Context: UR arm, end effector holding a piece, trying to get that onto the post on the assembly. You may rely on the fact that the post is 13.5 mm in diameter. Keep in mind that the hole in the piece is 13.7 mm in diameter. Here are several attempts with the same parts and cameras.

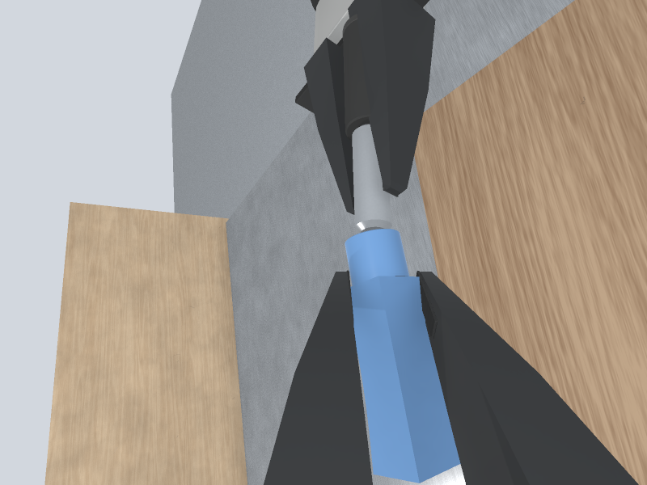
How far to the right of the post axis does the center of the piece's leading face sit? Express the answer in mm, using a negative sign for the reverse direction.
-0.7

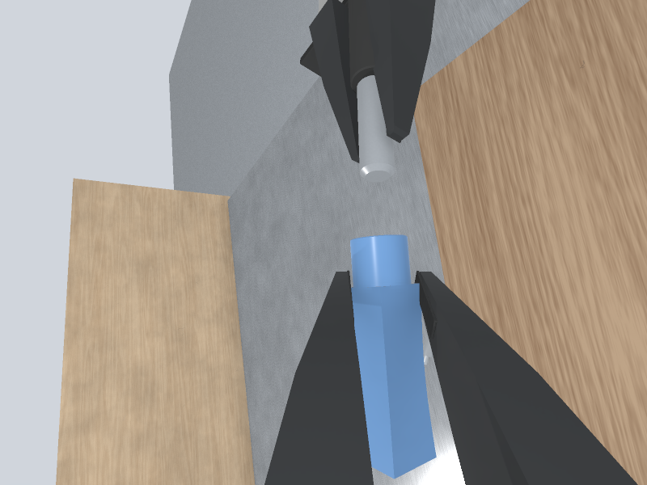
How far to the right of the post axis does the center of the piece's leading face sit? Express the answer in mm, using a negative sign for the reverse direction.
-0.8

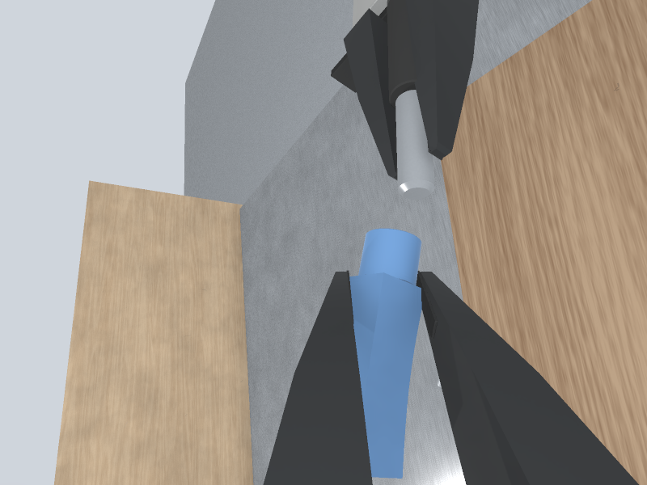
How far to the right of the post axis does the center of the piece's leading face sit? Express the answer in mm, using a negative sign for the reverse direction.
-8.7

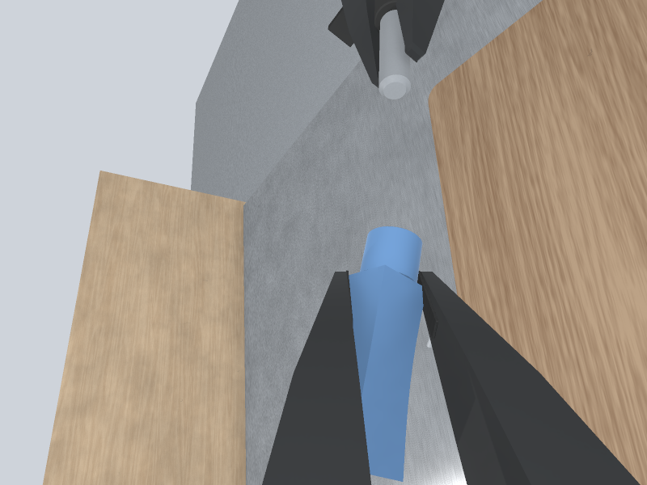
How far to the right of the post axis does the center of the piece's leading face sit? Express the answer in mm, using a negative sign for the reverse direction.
-0.3

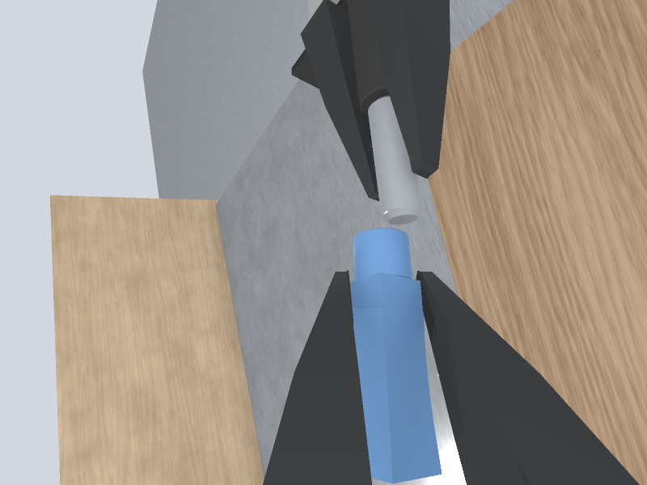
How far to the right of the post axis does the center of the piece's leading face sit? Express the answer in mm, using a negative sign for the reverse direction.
-8.2

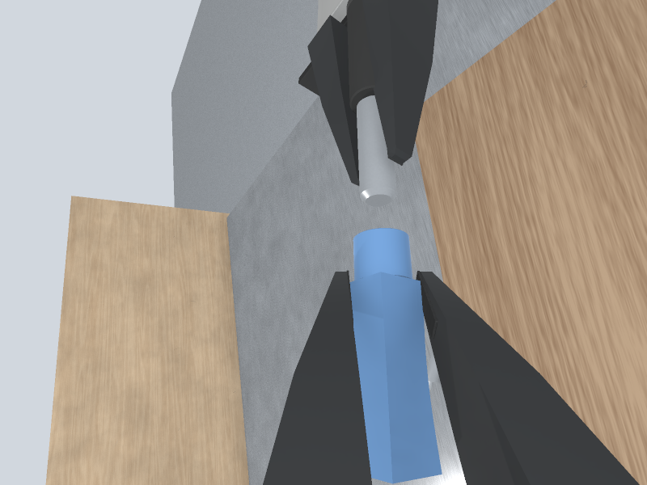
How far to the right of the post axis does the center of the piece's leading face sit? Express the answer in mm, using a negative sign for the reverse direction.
0.0

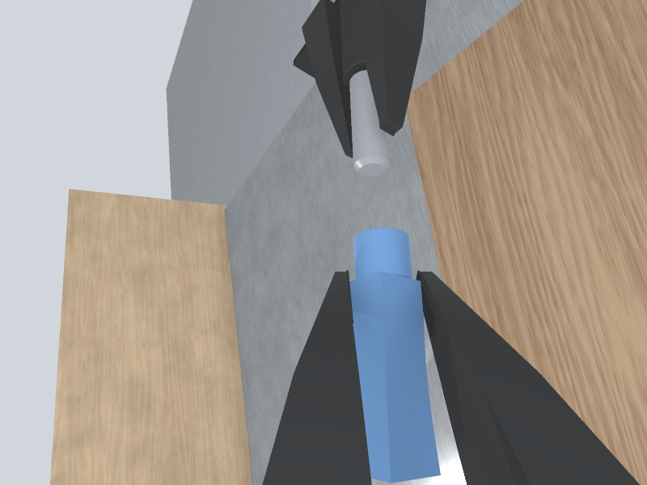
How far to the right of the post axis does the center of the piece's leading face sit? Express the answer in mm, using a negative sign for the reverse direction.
1.8

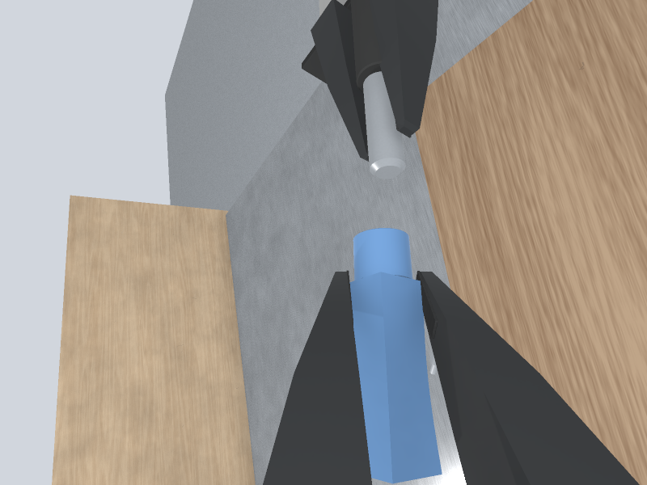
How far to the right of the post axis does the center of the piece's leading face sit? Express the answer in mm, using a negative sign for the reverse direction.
-4.7
